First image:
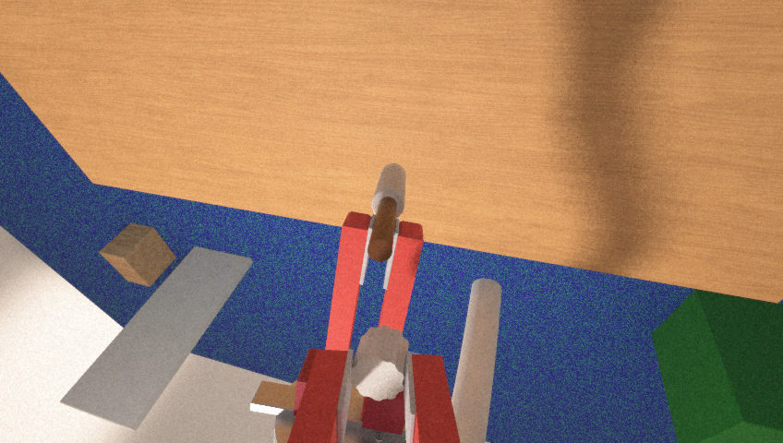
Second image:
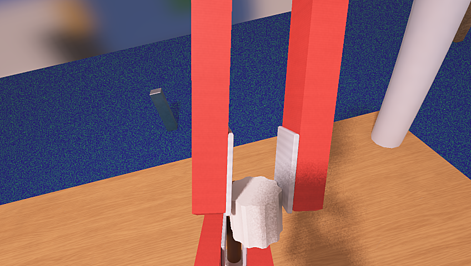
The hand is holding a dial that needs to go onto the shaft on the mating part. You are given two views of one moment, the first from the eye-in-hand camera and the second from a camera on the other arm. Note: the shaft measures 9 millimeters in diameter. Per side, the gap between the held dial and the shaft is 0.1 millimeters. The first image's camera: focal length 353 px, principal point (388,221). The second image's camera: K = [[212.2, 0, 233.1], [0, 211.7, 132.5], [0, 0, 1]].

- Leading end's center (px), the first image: (384,345)
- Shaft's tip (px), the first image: (379,250)
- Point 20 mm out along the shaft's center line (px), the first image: (374,279)
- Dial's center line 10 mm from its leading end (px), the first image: (380,364)
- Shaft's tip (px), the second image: (234,184)
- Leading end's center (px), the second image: (256,228)
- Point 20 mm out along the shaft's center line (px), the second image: (234,151)
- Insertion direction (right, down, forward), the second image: [0.00, 0.96, 0.28]
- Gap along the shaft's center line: 3.6 mm
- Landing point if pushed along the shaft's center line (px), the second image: (256,235)
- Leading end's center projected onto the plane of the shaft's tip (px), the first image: (385,339)
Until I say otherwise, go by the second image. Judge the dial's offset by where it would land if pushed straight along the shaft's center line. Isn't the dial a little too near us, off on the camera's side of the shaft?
Yes
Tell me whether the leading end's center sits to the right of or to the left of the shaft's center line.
Right
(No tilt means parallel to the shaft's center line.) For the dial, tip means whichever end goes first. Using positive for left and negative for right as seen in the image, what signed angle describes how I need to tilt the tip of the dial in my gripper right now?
5.2°
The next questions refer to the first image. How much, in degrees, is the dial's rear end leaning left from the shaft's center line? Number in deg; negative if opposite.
5.3
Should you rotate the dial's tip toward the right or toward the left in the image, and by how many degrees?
Toward the left, 5.3°
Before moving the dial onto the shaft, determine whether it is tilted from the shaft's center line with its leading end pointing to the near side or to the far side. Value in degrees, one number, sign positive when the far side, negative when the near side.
-1.1
